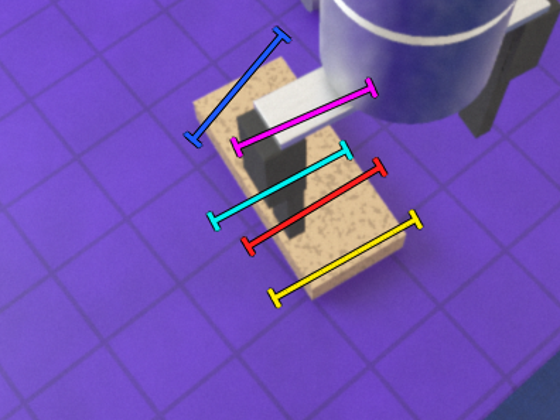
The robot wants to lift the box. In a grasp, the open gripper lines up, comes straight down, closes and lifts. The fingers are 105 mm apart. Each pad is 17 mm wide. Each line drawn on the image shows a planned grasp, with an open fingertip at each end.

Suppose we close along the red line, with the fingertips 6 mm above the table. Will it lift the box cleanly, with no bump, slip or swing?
Yes.
